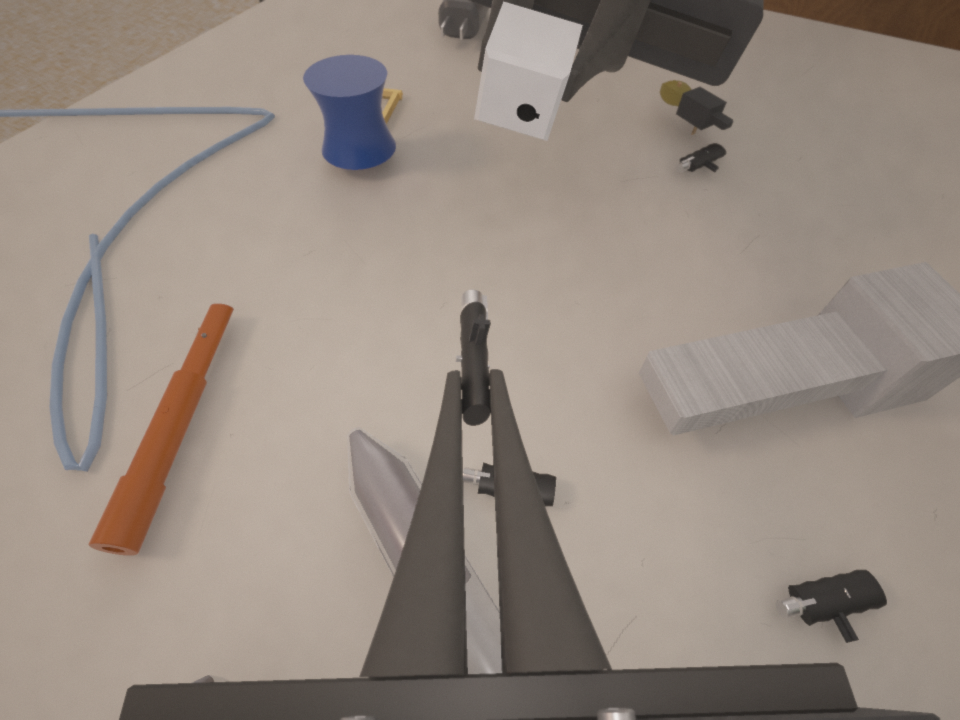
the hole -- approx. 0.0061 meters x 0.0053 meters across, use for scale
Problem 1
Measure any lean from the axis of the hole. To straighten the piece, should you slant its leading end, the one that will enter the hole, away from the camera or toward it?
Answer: toward
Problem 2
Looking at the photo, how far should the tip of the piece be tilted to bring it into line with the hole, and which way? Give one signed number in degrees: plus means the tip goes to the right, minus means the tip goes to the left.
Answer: 14.7°
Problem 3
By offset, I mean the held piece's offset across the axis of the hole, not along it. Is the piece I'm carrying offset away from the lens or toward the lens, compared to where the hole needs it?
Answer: It's offset away from the lens.
